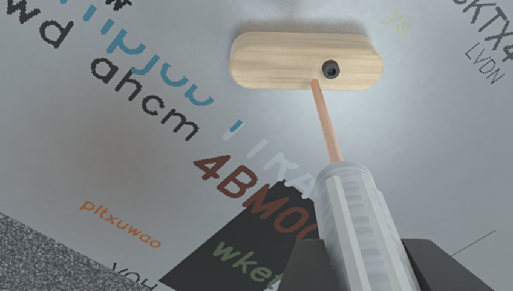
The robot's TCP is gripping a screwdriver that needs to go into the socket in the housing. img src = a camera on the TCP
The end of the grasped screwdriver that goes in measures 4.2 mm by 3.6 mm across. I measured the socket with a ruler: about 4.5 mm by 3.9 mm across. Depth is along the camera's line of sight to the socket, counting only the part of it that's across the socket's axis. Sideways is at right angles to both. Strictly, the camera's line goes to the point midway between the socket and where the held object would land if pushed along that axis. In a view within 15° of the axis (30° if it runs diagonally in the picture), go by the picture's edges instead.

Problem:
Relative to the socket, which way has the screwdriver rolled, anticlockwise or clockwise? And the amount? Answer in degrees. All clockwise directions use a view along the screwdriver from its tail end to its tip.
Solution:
Can't tell exactly from this view: probably between 22 deg clockwise and 7 deg anticlockwise. A closer look or another angle would help.
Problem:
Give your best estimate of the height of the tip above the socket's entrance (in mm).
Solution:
5.8 mm
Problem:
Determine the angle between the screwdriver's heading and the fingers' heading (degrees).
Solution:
10 deg
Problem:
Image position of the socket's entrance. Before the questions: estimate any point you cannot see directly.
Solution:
[331, 71]
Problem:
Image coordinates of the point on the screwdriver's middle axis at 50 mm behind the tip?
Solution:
[330, 140]
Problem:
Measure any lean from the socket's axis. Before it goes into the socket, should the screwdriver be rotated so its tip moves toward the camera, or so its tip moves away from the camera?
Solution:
It should be rotated so its tip moves toward the camera.
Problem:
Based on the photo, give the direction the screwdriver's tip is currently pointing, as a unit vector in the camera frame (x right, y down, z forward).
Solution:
[0.00, -0.54, 0.84]
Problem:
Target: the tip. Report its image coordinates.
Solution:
[314, 82]
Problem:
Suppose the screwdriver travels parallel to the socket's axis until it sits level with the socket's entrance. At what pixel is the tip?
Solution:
[312, 77]
